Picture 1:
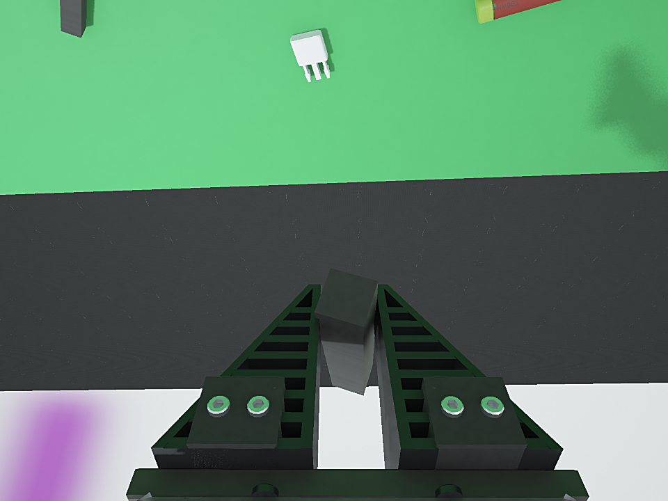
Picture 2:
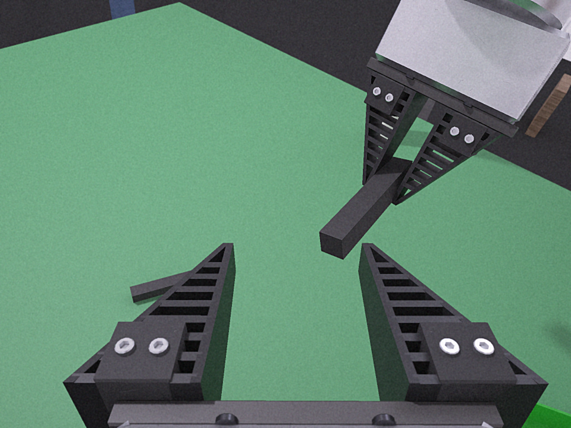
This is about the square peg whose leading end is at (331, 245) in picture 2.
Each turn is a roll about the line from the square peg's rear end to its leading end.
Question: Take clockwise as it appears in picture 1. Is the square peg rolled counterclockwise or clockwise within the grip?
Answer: Clockwise
